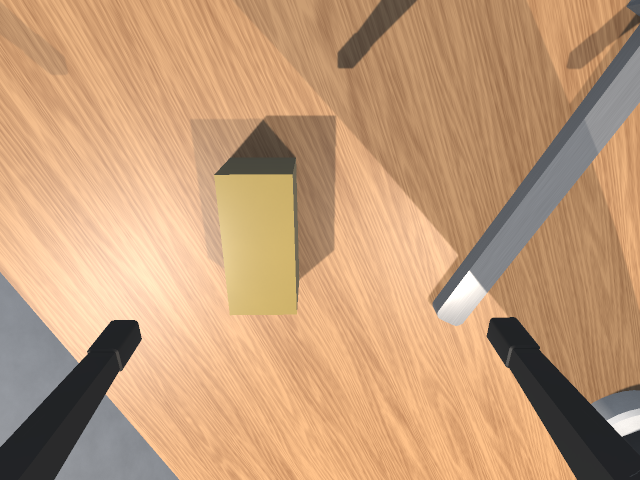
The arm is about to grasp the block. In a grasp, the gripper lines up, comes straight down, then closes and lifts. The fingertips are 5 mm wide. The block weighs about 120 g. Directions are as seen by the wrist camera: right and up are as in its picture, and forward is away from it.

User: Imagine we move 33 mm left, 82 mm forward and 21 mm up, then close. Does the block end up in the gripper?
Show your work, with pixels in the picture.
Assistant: Open fingertips: [149, 253] and [358, 252]
Their height above the table: 49 mm
Way in: clear.
Between the pads: nothing. They close 8 mm short of it.
Answer: No
